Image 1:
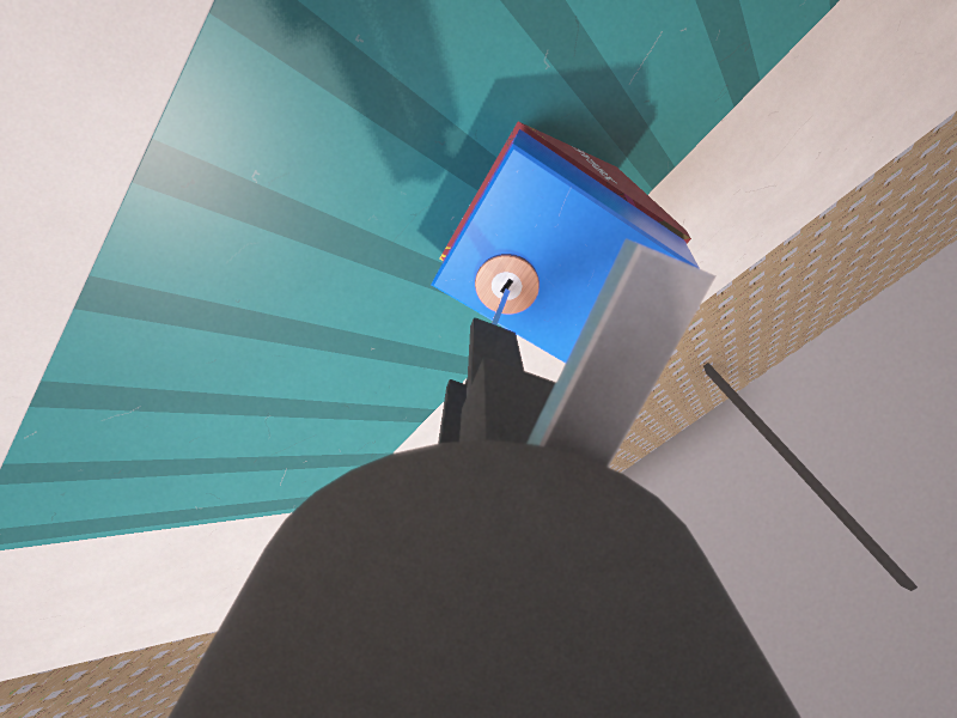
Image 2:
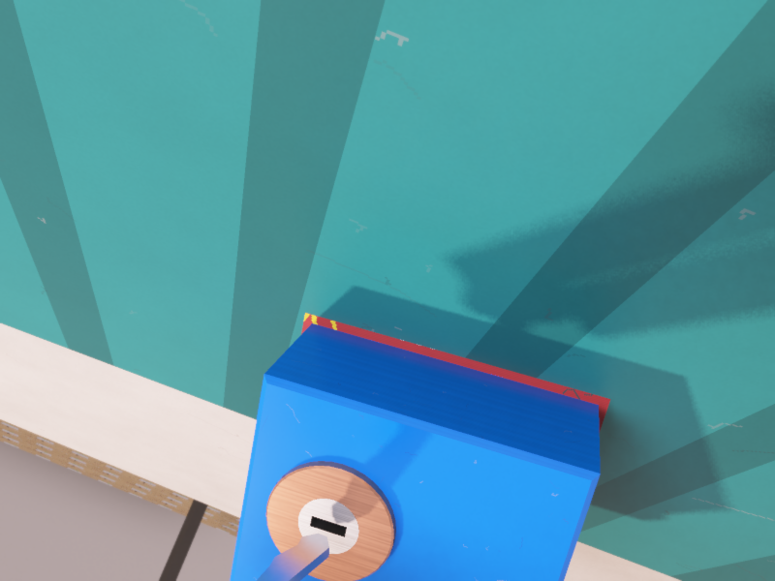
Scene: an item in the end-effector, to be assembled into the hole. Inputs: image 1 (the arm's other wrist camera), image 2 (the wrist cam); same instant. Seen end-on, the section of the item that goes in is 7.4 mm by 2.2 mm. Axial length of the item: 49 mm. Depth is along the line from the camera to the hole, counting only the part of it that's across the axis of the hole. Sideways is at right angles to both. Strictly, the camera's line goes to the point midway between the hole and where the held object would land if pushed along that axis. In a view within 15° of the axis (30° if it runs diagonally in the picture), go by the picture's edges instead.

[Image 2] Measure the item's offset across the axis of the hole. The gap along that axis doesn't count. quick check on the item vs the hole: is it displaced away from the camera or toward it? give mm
away from the camera, 0.7 mm
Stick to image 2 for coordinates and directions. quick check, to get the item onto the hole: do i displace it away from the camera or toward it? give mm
toward the camera, 0.7 mm
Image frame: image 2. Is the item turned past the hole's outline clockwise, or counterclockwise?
counterclockwise
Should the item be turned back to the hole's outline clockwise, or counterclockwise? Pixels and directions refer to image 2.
clockwise
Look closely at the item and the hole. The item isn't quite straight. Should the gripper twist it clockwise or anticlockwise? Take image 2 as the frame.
clockwise
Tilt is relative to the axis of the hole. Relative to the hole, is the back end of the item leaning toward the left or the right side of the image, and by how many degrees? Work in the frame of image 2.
Toward the left side, 17 degrees
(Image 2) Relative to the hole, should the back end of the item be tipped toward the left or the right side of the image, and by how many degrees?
Toward the right side, 17 degrees
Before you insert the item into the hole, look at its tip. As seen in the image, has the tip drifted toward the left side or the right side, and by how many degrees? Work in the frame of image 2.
The right side, 17 degrees
